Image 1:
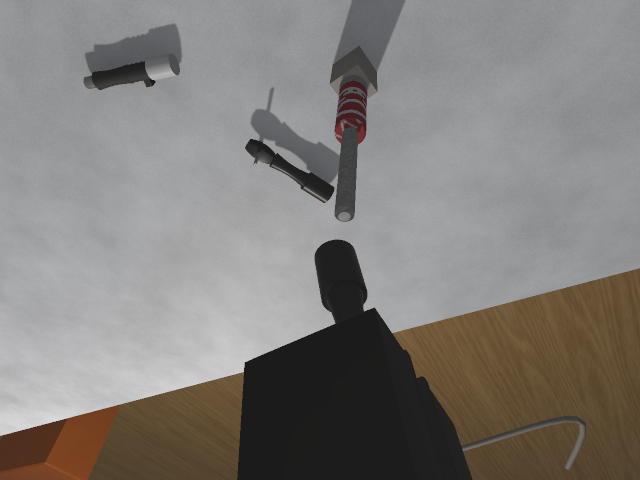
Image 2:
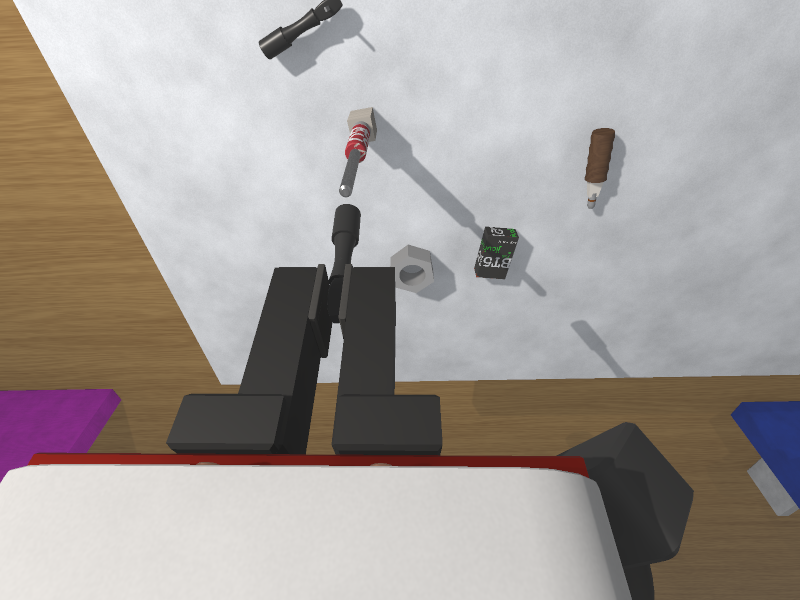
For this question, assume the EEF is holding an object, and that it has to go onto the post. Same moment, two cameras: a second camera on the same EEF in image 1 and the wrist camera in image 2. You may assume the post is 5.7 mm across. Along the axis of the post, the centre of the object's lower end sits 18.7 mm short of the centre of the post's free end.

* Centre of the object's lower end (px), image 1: x=334, y=255
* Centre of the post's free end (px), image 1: x=344, y=216
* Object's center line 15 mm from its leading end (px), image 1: x=344, y=297
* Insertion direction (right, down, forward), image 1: [0.08, -0.67, 0.74]
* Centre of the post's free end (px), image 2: x=345, y=192
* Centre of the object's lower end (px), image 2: x=348, y=213
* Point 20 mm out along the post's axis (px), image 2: x=339, y=214
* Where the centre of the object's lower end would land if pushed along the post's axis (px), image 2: x=352, y=192
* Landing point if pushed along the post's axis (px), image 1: x=339, y=208
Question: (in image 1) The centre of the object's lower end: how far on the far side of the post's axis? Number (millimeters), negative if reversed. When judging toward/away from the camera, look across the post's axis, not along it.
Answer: -2.9
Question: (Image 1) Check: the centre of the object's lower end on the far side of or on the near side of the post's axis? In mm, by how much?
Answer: Near side, 2.9 mm
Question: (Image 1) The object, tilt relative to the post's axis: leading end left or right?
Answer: Left
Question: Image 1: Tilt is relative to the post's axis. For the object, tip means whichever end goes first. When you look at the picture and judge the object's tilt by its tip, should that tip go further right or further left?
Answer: The tip should go further right.
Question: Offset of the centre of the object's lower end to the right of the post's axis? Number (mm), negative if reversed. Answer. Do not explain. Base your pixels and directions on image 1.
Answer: -1.6
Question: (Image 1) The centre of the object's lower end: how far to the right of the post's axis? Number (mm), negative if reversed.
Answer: -1.6
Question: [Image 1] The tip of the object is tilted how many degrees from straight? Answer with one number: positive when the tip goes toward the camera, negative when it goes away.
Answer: -7°
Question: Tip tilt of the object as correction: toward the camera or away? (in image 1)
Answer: As correction, the tip should be tilted 7° toward the camera.
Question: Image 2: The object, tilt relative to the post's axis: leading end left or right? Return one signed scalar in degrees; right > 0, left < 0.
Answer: -5
